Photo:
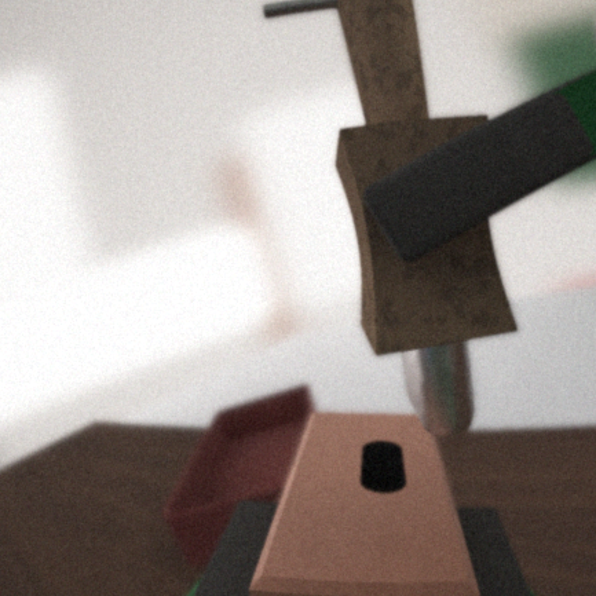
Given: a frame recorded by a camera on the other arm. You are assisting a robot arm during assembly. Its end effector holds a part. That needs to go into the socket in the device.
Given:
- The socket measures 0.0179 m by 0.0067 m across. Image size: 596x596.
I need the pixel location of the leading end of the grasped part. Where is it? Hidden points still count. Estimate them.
(438, 411)

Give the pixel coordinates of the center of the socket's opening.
(382, 464)

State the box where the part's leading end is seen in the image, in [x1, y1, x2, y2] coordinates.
[410, 392, 471, 435]

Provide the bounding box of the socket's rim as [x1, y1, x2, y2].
[360, 440, 406, 493]

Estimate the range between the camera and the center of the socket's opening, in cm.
7.3 cm

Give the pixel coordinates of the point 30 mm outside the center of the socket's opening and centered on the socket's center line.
(389, 266)

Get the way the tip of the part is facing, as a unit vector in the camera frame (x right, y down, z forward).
[0.16, 0.96, 0.22]

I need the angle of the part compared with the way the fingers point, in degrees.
68 degrees

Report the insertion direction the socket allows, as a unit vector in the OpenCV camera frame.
[-0.02, 0.97, 0.23]

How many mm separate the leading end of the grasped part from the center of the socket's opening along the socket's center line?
12 mm

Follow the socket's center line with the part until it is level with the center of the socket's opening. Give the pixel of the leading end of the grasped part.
(431, 491)

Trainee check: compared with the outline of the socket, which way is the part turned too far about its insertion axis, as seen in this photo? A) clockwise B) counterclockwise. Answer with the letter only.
B

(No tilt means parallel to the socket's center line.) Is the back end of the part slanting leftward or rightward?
It slants leftward.

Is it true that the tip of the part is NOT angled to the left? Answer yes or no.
yes

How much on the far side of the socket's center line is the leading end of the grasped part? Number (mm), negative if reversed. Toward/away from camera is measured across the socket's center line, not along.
-8

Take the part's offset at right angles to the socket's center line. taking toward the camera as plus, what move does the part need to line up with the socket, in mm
-8 mm

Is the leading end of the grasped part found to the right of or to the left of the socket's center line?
right

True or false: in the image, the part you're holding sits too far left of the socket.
False

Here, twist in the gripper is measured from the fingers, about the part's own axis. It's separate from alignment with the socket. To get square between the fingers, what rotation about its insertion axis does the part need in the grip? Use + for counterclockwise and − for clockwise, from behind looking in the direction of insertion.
-6°

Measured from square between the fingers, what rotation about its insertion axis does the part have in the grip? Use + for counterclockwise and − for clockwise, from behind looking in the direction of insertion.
6°
